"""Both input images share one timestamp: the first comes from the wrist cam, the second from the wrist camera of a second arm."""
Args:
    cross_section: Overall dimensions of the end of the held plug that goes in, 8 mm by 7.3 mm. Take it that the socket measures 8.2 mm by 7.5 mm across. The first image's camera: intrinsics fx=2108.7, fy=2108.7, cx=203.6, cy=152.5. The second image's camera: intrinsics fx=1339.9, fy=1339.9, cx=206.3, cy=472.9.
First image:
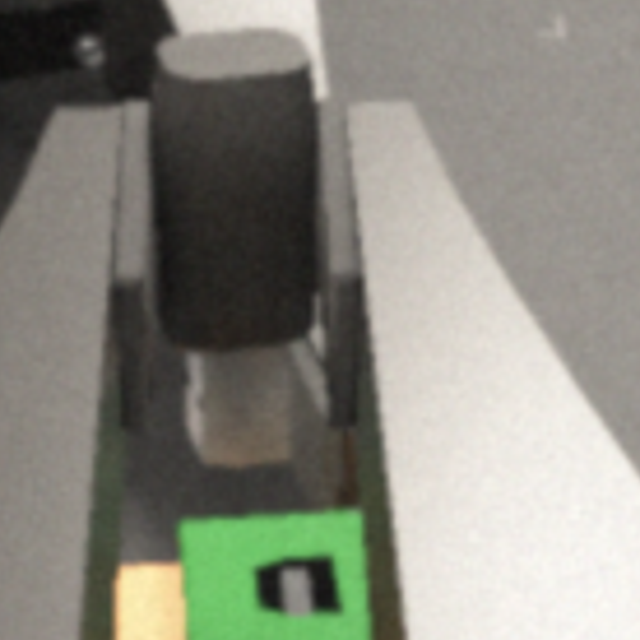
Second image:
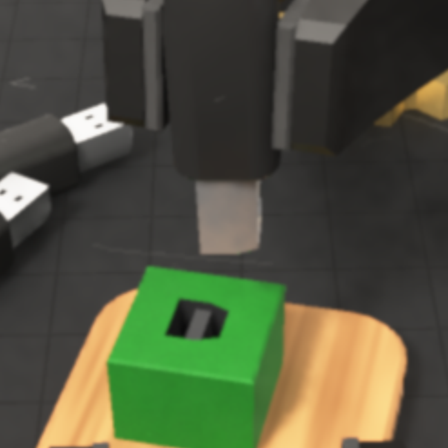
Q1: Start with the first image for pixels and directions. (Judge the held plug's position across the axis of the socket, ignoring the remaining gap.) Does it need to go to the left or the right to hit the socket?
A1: right
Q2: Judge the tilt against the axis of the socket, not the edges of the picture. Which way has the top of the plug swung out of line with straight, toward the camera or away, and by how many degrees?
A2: Away from the camera, 2°
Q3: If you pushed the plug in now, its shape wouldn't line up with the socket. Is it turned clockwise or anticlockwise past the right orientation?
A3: It's turned anticlockwise past it.
